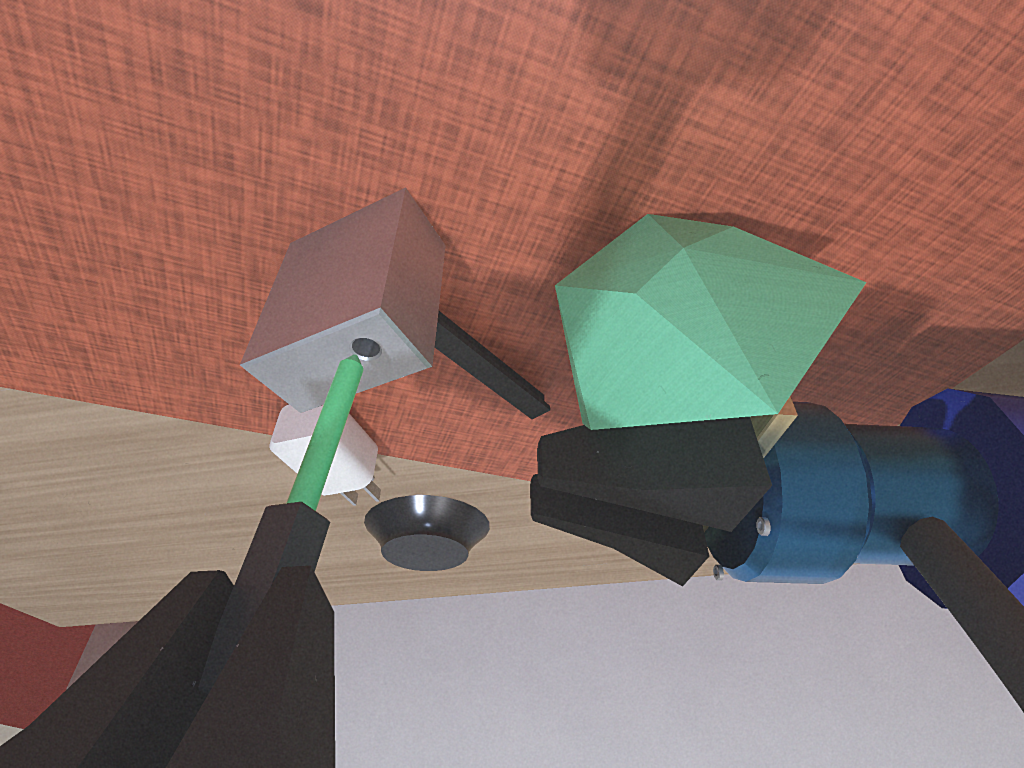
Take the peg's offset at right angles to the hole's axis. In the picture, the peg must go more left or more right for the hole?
More right
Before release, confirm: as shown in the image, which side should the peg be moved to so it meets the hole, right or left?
Right
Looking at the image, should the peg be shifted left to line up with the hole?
No
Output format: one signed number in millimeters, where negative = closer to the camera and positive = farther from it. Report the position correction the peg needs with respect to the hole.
4.5
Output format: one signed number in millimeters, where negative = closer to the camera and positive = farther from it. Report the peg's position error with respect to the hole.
-4.5
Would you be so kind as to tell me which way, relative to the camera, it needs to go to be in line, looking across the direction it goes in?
Away from the camera
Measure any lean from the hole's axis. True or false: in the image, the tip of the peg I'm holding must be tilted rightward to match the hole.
False
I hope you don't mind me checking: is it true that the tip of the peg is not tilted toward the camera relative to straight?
No
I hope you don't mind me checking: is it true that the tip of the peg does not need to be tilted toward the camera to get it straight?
Yes
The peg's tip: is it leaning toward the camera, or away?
toward
